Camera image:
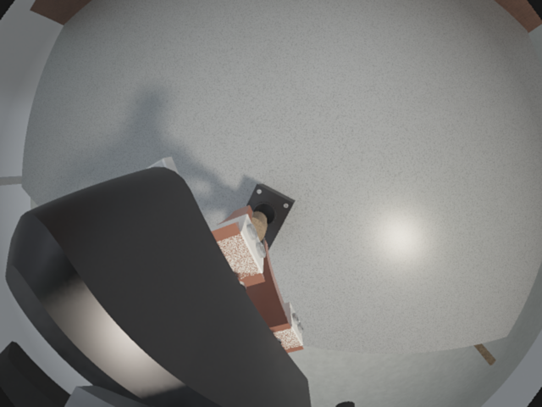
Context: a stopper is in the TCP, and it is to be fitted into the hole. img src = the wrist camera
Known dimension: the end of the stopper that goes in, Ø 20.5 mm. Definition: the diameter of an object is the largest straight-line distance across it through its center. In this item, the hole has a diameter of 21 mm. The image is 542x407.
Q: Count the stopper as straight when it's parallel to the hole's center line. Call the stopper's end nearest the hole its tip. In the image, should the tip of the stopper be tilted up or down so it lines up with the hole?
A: down

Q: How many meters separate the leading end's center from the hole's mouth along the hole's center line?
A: Can't tell exactly when looking along the axis: about 0.0100 to 0.0310 m. A look from the side would settle it.
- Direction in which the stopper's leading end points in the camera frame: [0.15, -0.24, 0.96]
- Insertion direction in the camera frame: [0.17, -0.10, 0.98]

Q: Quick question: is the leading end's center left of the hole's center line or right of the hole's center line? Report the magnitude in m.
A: 0.0011 m left

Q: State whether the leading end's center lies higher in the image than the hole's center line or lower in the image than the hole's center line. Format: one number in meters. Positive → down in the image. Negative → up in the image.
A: 0.0021

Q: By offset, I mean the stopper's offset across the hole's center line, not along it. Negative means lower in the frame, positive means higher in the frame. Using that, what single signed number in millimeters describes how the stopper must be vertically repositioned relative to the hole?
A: +2.1 mm
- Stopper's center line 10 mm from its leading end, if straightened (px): [254, 222]
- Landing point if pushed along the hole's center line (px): [262, 216]
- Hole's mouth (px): [263, 214]
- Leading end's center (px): [257, 220]
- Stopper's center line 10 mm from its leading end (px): [255, 224]
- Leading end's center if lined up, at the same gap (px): [258, 218]
